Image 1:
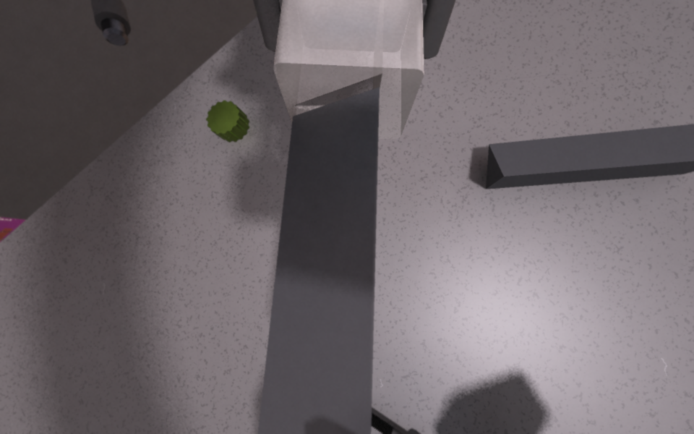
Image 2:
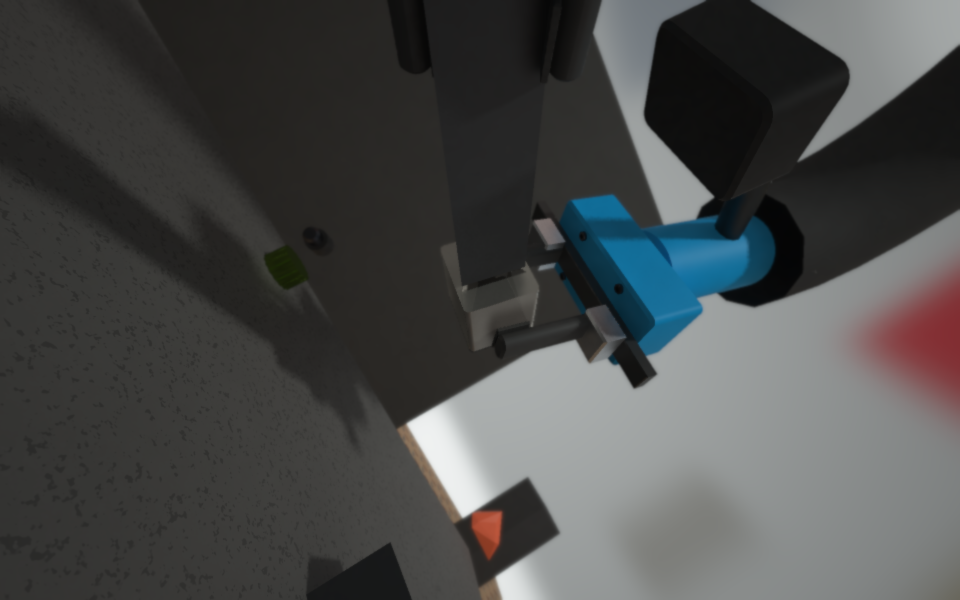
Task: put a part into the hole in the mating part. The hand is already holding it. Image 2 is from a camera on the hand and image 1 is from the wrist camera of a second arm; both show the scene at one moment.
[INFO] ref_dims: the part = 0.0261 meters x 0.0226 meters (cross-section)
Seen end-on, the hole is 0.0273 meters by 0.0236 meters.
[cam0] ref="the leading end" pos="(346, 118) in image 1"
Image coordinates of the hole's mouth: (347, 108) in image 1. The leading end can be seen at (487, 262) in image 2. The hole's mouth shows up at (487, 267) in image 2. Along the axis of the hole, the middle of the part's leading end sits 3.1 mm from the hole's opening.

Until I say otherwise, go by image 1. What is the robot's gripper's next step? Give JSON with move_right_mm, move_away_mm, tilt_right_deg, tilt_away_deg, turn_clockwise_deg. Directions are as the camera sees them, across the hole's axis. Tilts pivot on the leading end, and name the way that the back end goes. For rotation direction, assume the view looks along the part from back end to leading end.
{"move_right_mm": 0.2, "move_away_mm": -0.1, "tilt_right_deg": 0, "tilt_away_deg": 0, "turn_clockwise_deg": 0}
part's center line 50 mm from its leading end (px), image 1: (336, 306)
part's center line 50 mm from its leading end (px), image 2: (483, 152)
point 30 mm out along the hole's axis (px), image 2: (486, 212)
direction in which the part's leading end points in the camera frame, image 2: [0.04, 0.54, 0.84]
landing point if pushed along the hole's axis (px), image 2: (487, 266)
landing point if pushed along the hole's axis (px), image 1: (347, 108)
